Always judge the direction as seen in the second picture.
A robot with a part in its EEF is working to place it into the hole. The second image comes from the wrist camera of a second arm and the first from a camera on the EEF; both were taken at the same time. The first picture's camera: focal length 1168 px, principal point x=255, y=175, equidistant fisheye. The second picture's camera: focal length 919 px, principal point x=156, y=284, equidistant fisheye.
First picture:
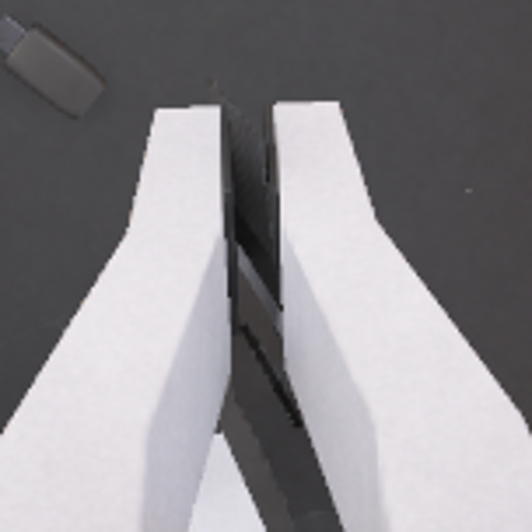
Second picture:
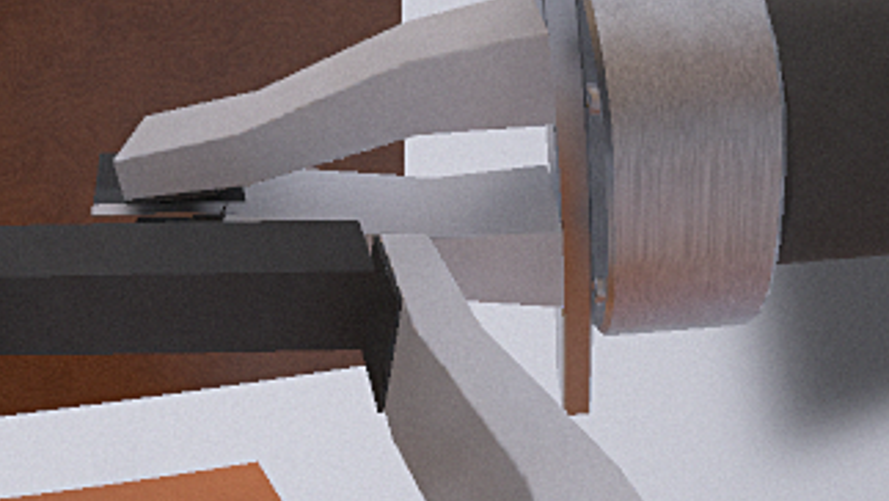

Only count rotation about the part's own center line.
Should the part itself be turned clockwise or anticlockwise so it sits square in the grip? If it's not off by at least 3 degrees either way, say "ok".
anticlockwise
